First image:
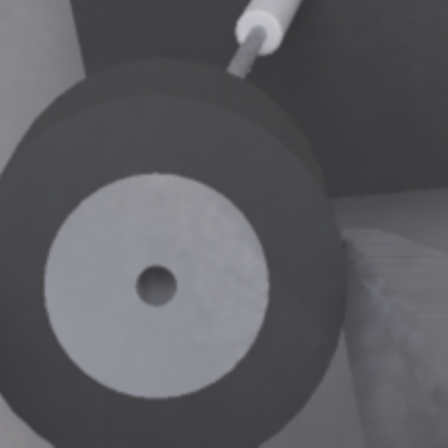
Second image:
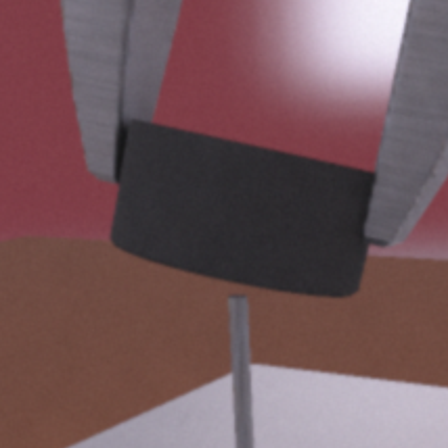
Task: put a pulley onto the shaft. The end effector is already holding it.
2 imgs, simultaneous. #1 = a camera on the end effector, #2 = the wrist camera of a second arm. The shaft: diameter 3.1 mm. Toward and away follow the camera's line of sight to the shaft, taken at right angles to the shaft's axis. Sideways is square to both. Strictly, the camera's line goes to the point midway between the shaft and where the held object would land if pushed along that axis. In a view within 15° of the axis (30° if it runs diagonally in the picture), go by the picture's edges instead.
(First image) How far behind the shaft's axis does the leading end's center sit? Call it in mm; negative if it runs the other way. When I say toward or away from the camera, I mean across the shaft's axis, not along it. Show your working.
The first image: leading end at [164, 222], shaft at [171, 188]
The second image: leading end at [234, 267], shaft at [237, 296]
Let g be the gap along the axis, d the offset away from the first image's camera, and s the offset to the right in the first image
s ≈ 1.2 mm
In the first image it looks 3.8 mm out along the axis: 0.49 g + 0.87 d - 0.01 s = 3.8
In the second image it looks 4.6 mm out along the axis: 0.98 g - 0.13 d - 0.15 s = 4.6
Solving: g = 5.1 mm, d = 1.5 mm
So: 1.5

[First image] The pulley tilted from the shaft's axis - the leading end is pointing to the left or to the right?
left

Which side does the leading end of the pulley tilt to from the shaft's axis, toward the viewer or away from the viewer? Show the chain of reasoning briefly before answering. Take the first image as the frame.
If it were straight, the pulley would be seen about 31° from end-on
It's seen about 19° from end-on
Its rear end leans 31 - 19 = 12° toward the viewer, so its leading end points away from the viewer
So: away
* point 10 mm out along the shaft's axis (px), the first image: [149, 226]
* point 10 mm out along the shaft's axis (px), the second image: [234, 235]
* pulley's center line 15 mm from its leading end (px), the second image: [253, 174]
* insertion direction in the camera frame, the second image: [0.04, 0.96, 0.29]
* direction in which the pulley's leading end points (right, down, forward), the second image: [-0.21, 0.95, 0.22]
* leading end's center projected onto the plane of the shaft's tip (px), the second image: [235, 298]
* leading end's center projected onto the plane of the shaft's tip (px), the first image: [174, 203]
